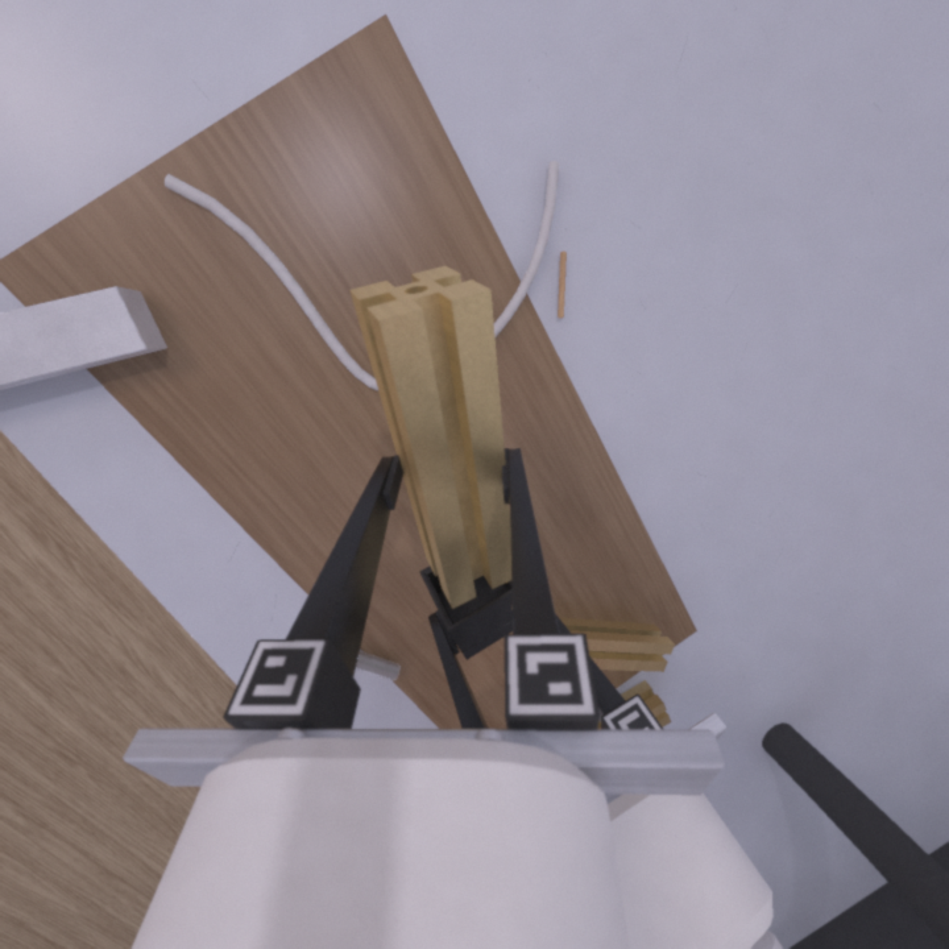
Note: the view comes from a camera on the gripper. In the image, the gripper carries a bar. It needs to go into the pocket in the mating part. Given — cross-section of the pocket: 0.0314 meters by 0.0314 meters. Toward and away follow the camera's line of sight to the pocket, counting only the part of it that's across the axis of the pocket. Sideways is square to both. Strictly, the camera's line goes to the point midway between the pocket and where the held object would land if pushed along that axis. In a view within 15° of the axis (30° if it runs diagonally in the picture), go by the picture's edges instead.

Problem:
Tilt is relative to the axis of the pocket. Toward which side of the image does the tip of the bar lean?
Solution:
Left
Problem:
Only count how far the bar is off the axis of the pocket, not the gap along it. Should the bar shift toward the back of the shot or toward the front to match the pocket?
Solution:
Toward the back
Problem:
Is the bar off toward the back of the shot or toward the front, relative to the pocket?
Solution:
Toward the front
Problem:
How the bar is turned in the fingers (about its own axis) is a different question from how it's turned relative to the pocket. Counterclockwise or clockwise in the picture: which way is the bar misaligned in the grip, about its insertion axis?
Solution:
counterclockwise
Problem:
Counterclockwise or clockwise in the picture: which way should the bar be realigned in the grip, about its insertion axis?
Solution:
clockwise
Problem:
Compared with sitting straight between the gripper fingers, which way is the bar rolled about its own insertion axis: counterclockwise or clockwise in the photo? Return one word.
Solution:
counterclockwise
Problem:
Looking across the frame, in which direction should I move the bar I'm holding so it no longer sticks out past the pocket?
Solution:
To the left.
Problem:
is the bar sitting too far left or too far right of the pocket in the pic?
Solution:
too far right
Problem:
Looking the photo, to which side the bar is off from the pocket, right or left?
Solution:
Right
